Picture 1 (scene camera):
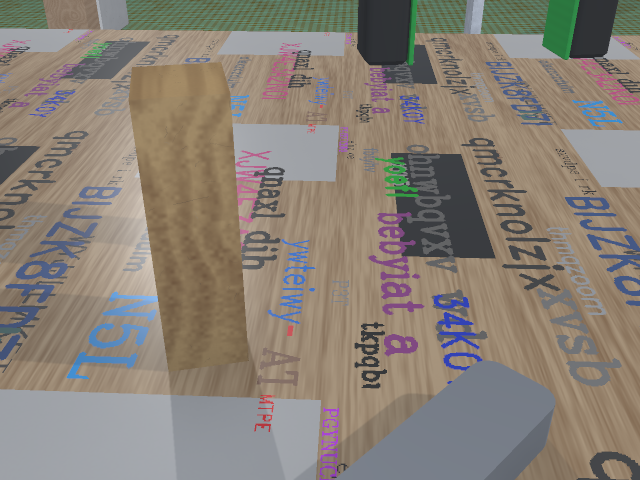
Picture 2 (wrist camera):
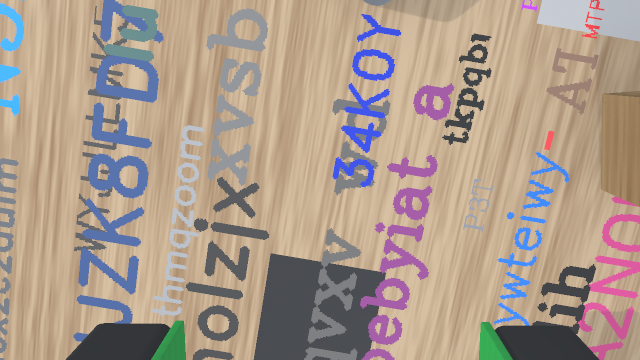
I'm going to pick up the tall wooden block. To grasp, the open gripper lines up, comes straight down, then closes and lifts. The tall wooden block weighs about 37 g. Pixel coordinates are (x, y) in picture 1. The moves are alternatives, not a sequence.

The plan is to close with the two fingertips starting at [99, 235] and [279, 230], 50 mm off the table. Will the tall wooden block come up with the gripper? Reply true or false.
true

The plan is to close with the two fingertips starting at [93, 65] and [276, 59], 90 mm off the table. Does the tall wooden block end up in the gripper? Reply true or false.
false

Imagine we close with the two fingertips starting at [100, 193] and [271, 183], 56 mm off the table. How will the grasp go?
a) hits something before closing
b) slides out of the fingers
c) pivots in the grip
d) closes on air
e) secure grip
e

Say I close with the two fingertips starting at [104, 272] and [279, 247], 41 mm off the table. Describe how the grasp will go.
It's held firmly, and lifts cleanly.

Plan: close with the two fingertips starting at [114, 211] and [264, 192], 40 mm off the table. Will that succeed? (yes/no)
yes

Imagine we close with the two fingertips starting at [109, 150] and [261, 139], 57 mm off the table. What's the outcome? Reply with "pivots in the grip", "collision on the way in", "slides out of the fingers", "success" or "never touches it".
never touches it

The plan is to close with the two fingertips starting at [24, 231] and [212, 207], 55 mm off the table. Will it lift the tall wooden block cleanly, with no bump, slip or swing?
No

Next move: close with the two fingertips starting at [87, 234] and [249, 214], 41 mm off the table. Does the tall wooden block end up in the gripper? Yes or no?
Yes

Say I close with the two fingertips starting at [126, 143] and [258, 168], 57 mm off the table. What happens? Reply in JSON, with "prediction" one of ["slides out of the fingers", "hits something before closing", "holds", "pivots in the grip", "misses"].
{"prediction": "slides out of the fingers"}

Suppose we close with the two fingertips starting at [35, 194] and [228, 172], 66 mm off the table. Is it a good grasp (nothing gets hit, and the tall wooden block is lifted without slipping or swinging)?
No

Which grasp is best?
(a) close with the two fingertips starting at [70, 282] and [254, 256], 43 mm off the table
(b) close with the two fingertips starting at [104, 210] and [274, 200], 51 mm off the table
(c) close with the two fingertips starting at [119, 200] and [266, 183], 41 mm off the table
(b)
